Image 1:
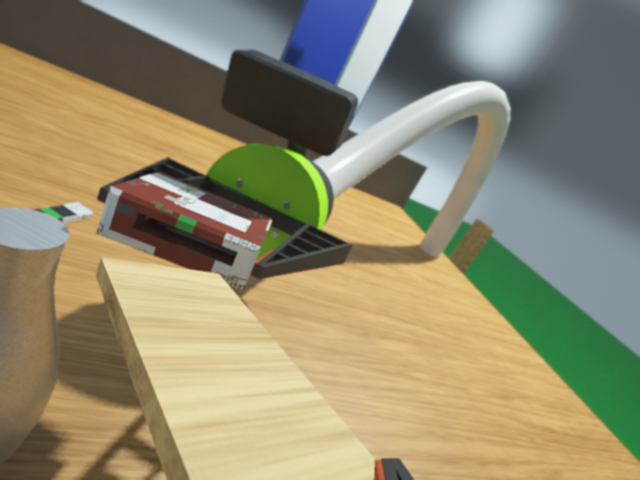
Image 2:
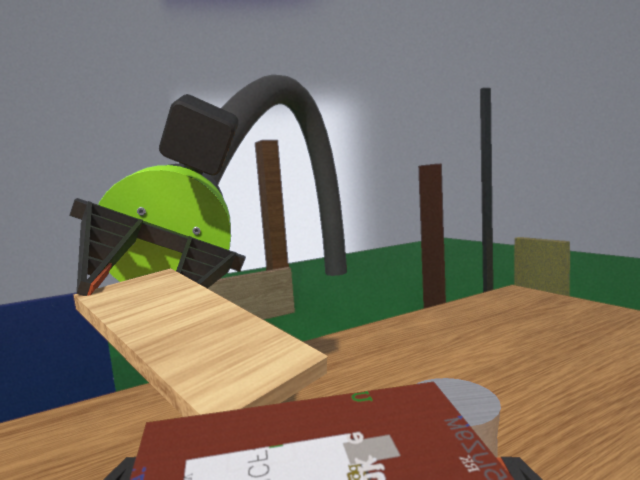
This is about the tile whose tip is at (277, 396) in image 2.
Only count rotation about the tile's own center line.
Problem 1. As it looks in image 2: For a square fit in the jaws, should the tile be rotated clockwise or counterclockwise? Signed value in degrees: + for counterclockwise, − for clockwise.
-27.7
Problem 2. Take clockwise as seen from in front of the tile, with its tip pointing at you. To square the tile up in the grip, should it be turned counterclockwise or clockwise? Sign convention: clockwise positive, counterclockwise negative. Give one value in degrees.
27.7
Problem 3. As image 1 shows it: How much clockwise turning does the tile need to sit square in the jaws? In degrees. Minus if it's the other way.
-27.7
